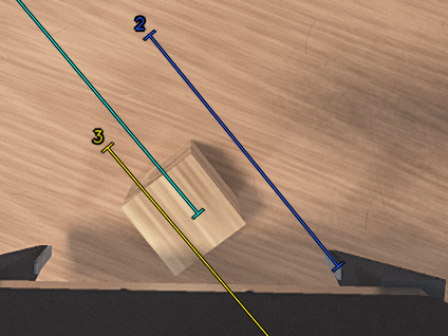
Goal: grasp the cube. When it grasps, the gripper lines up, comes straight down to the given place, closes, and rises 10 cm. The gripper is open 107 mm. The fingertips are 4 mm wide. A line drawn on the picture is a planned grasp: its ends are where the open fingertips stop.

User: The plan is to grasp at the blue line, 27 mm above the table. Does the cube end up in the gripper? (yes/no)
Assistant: no
